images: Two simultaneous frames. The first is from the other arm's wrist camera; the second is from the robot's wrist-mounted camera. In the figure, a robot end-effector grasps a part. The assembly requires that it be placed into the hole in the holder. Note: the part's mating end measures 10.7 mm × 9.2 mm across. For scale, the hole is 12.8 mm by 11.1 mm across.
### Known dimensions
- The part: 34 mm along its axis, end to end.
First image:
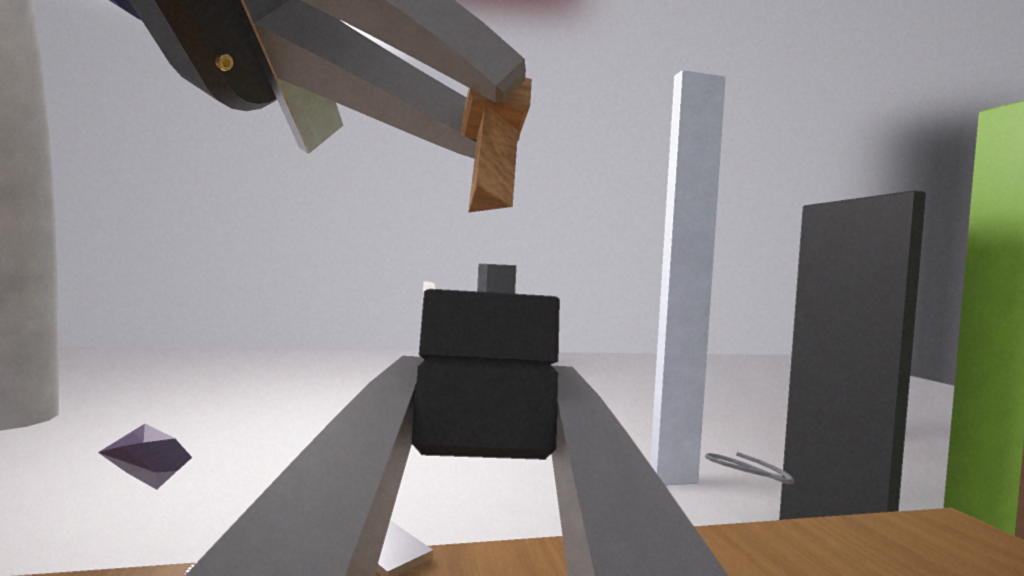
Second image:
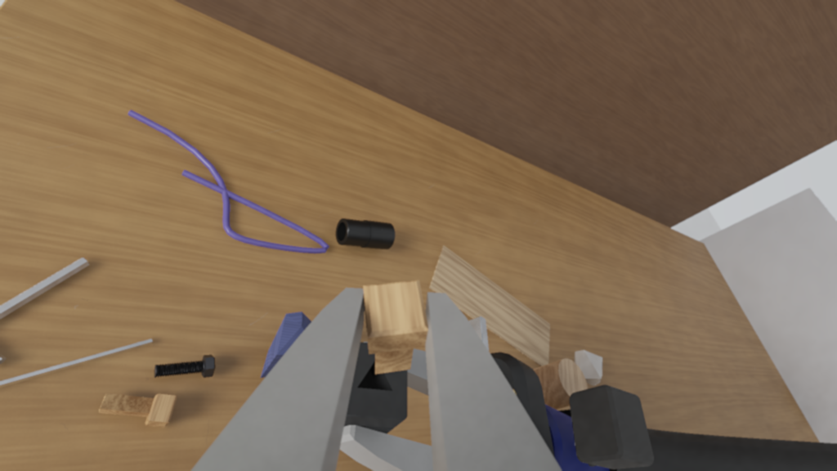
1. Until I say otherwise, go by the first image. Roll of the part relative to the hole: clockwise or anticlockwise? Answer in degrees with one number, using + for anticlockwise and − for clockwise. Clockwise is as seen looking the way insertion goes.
8.2
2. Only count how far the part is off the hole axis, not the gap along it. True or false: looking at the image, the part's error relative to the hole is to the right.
False
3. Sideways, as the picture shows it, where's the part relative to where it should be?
Too far left
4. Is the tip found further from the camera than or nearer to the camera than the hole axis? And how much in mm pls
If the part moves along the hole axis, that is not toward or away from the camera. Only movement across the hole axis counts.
Further, 0.7 mm
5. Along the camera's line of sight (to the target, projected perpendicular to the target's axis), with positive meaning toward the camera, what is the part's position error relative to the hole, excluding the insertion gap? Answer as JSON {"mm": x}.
{"mm": -0.7}
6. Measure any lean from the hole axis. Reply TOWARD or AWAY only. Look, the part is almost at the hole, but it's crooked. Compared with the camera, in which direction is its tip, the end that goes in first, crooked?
TOWARD
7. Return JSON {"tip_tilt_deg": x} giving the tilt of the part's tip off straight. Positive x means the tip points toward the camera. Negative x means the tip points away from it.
{"tip_tilt_deg": 15.1}
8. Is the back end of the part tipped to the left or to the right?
right
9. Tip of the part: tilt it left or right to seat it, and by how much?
Right by 1.9°
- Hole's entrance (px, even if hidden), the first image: [490, 303]
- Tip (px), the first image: [485, 202]
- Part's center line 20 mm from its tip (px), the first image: [492, 134]
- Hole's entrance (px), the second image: [375, 378]
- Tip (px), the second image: [391, 362]
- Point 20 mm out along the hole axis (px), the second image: [391, 358]
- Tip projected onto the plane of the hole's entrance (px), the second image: [373, 384]
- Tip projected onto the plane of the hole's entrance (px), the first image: [479, 303]
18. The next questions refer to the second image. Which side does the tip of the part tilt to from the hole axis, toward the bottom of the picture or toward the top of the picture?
Down
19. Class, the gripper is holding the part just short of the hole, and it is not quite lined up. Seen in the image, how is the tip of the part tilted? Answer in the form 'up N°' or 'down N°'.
down 2.0°
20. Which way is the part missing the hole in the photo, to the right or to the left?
It's missing it to the left.
